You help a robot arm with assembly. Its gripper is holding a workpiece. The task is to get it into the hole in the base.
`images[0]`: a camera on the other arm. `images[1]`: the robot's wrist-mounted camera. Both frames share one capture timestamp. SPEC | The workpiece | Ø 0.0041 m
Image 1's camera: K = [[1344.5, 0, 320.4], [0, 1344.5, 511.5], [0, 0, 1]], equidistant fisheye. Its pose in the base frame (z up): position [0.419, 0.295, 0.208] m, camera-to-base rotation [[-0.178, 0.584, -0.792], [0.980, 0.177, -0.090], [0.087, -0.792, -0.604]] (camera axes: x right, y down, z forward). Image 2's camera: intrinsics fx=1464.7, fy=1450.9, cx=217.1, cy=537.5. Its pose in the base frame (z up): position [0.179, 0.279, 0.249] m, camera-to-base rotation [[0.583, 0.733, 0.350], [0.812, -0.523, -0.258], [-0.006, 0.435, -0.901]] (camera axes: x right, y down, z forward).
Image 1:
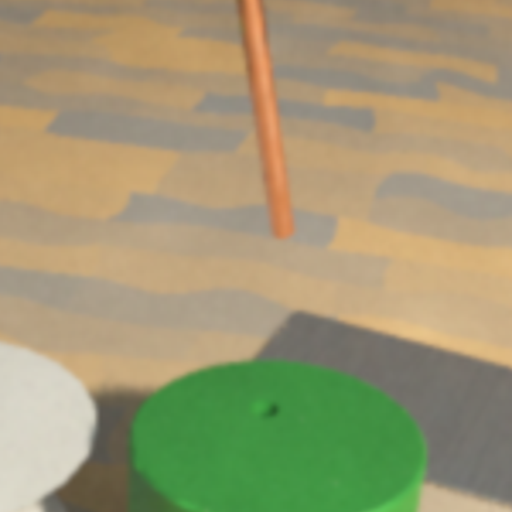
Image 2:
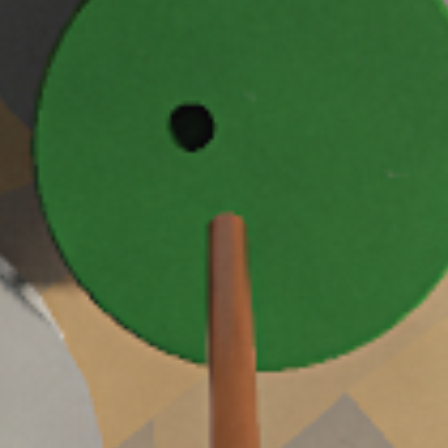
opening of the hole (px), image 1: (263, 409)
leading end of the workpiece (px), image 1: (283, 231)
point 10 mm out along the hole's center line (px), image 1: (266, 365)
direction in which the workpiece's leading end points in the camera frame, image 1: [0.10, 0.65, 0.75]
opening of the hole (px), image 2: (191, 127)
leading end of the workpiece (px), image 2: (227, 232)
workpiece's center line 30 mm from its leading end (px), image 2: (233, 412)
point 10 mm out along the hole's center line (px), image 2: (189, 142)
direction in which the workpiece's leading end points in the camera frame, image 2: [-0.01, -0.66, 0.75]
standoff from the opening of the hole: 4.1 cm
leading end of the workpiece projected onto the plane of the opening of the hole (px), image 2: (227, 151)
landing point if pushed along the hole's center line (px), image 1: (267, 424)

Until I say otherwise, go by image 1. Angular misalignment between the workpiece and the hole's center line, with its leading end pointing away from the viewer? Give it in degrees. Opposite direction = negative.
+12

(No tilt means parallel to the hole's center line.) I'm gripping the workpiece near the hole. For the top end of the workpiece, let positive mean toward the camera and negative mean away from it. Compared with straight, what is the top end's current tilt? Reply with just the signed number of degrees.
12

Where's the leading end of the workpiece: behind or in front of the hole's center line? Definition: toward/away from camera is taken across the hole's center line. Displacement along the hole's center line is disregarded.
in front

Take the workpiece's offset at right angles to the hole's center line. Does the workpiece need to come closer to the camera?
No.

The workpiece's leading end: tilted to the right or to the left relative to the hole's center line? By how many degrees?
right, 10°

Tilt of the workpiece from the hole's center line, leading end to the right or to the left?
right

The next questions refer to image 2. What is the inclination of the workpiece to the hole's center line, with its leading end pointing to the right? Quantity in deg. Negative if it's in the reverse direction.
-1
